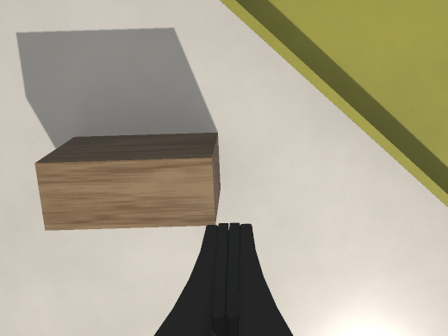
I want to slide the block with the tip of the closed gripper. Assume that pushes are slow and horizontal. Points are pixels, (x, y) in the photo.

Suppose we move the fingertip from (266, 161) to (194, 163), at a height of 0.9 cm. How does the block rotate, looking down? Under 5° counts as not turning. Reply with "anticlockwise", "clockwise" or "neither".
neither
